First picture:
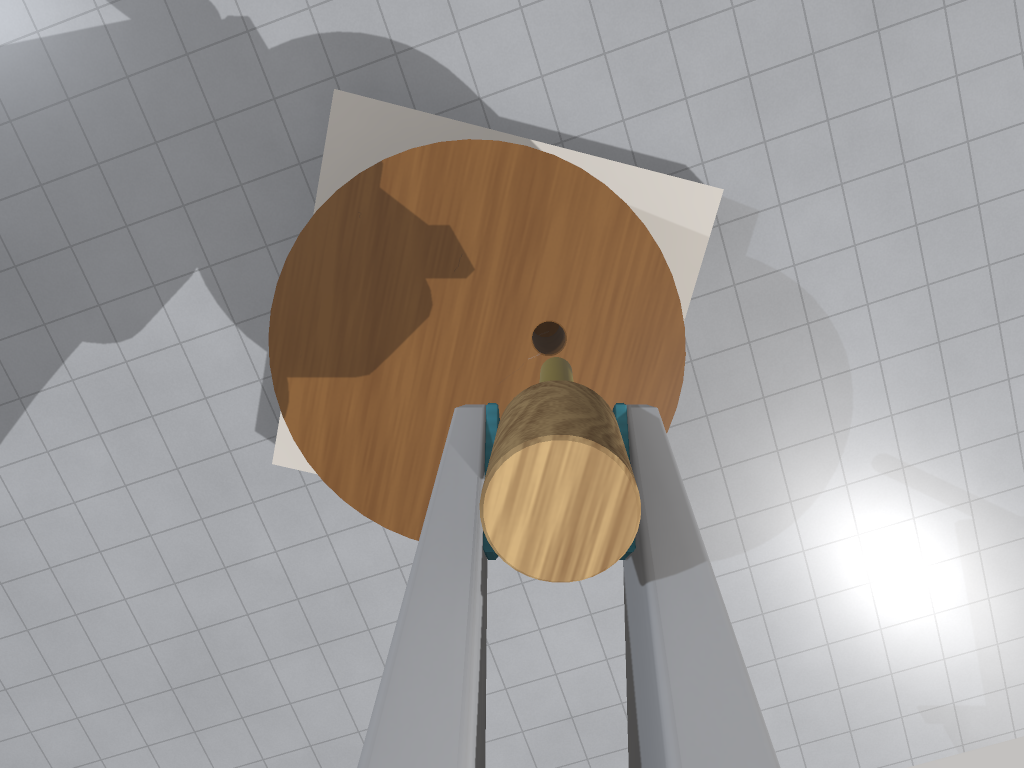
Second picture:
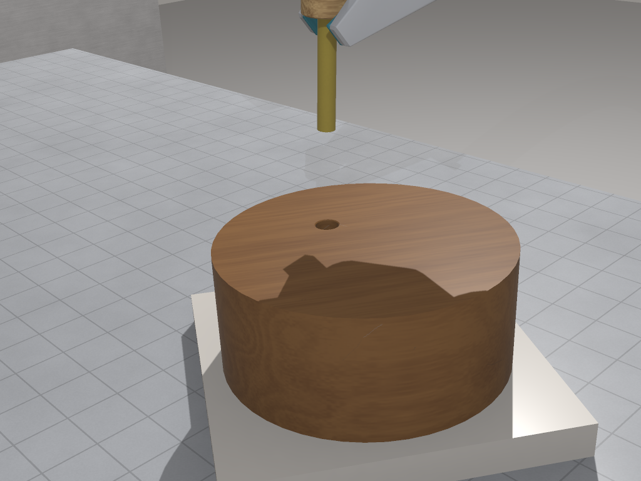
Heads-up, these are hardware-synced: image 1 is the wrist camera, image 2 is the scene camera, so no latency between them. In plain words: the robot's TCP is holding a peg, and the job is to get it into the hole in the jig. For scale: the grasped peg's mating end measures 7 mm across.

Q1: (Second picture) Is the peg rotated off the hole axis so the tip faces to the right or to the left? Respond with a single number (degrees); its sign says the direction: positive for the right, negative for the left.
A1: -3

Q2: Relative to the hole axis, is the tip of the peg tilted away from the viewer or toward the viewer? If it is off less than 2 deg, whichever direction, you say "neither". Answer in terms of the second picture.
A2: neither

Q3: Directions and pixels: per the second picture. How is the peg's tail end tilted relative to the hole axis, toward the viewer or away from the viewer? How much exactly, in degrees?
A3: Toward, 1 deg

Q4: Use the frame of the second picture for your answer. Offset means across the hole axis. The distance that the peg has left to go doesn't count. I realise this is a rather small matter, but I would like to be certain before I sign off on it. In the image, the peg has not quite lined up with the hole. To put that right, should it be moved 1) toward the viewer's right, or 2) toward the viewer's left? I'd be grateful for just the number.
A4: 2

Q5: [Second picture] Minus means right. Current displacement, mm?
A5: -1 mm

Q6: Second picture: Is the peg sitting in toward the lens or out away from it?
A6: out

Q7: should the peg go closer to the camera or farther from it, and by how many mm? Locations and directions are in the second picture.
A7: closer to the camera, 1 mm
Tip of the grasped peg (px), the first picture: (556, 372)
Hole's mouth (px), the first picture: (548, 338)
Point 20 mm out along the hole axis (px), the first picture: (551, 350)
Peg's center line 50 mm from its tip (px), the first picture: (558, 453)
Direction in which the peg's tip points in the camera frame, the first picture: [0.04, -0.25, 0.97]
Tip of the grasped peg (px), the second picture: (326, 129)
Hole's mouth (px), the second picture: (327, 224)
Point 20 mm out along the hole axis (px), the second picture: (325, 177)
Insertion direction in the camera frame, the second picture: [0.04, 0.90, 0.43]
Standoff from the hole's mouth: 40 mm
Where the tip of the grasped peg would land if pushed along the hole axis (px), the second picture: (330, 223)
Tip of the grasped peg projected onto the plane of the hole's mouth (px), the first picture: (549, 343)
